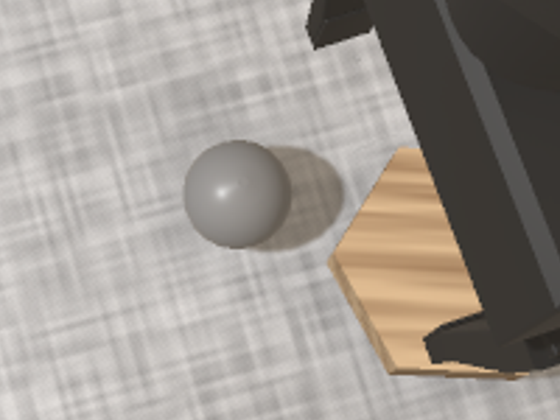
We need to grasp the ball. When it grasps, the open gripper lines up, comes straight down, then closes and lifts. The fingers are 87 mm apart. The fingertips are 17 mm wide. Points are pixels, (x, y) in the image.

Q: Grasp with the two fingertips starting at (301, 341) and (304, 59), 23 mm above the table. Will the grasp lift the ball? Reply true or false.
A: false
